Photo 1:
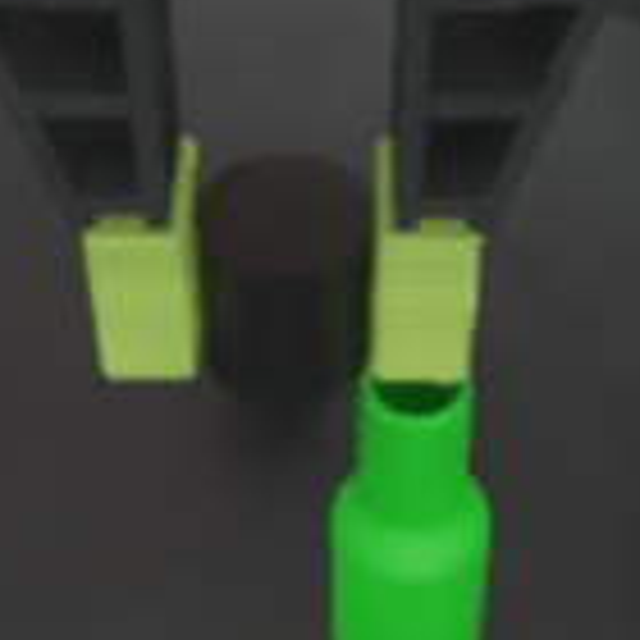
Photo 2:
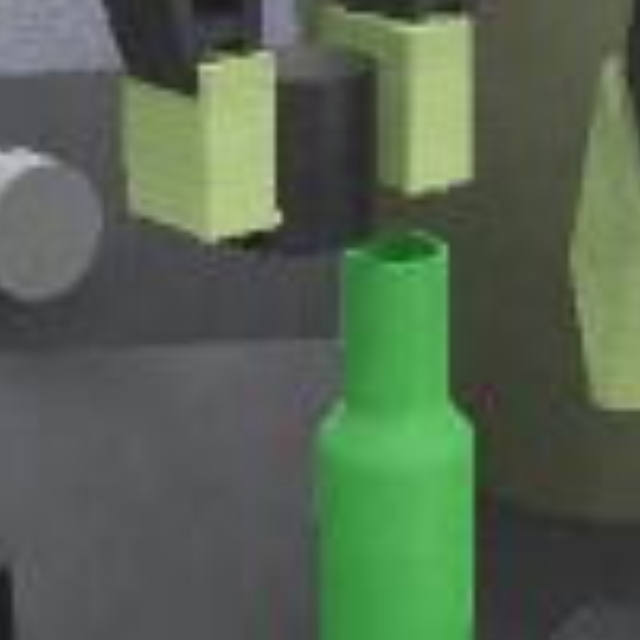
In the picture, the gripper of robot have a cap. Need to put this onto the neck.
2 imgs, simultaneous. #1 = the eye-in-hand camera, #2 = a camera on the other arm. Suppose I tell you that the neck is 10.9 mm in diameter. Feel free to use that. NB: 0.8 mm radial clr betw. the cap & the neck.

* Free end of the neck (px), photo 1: (415, 382)
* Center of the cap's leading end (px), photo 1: (287, 348)
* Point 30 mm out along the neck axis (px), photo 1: (424, 138)
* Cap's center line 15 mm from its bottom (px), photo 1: (284, 231)
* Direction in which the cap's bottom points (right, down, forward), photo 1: [0.02, 0.68, 0.73]
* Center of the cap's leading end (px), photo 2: (298, 230)
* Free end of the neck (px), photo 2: (395, 247)
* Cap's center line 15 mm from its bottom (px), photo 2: (297, 84)
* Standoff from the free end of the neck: 4.5 mm
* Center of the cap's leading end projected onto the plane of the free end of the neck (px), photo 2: (299, 273)
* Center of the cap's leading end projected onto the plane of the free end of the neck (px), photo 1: (289, 380)
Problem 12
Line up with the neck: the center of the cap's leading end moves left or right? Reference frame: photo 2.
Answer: Right
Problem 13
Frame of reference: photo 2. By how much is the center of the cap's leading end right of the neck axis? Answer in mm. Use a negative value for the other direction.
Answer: -9.8
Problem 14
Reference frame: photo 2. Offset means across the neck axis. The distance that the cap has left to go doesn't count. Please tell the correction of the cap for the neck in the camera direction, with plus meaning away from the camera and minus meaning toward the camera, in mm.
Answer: +7.5 mm
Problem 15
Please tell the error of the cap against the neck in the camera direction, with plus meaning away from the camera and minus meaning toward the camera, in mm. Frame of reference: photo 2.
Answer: -7.5 mm
